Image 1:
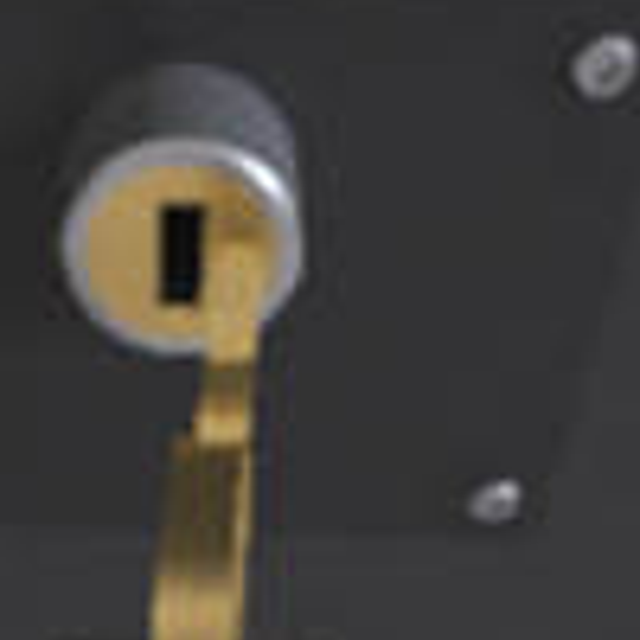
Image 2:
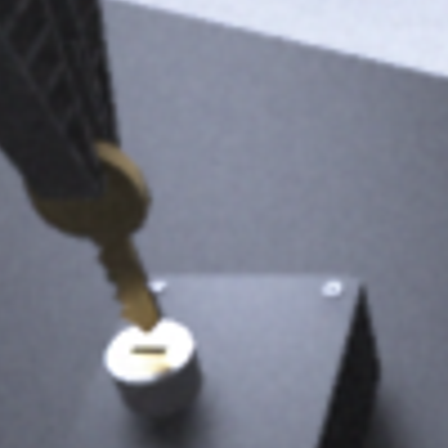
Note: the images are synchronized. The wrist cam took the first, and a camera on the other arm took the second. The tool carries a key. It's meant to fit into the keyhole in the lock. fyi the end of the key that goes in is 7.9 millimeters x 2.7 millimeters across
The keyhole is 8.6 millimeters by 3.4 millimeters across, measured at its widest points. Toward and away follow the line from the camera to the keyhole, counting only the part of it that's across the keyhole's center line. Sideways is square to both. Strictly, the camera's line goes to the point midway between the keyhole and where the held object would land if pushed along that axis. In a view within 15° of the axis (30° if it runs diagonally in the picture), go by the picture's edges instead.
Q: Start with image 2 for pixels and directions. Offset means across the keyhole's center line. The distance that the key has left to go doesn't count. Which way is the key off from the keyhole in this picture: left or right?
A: right
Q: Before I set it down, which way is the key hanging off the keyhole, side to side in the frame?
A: Right
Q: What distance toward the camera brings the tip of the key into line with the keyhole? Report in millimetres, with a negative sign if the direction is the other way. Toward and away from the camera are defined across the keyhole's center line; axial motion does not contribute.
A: 4
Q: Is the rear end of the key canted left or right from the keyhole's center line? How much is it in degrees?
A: 2° left
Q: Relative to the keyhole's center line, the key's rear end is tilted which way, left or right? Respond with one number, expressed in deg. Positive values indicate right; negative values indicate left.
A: -2
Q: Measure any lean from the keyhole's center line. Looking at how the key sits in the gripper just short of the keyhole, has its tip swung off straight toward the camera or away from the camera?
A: Its tip has swung 4° away from the camera.
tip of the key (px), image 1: (241, 257)
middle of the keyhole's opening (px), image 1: (180, 256)
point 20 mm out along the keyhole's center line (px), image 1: (179, 437)
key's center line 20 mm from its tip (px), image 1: (222, 440)
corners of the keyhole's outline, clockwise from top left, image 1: (158, 200), (207, 202), (202, 308), (156, 307)
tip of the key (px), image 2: (147, 330)
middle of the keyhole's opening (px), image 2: (149, 350)
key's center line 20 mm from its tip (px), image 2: (118, 261)
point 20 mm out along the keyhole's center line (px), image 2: (121, 276)
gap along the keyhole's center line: 2 mm
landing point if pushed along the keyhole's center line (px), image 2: (149, 336)
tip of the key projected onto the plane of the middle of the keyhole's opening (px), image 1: (240, 244)
